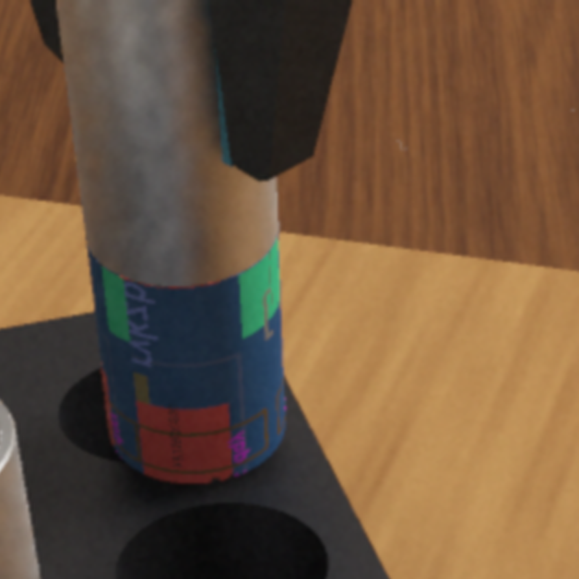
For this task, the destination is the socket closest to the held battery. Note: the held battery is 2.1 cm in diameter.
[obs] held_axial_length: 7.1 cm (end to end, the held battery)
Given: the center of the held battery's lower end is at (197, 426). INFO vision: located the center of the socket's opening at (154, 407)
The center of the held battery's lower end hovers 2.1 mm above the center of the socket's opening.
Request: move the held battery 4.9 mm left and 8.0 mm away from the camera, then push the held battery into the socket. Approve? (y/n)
No. Tilt the held battery's top 6.0° away from the camera, pivoting on its tip. Then make that move, and push it straight in.
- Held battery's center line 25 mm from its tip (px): (183, 253)
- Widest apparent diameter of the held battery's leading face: 176 px
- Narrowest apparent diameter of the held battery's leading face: 114 px
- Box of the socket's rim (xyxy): [58, 354, 250, 464]
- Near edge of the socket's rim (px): (159, 463)
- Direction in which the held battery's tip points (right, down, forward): [0.00, 0.68, 0.73]
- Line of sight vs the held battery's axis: 49.5°
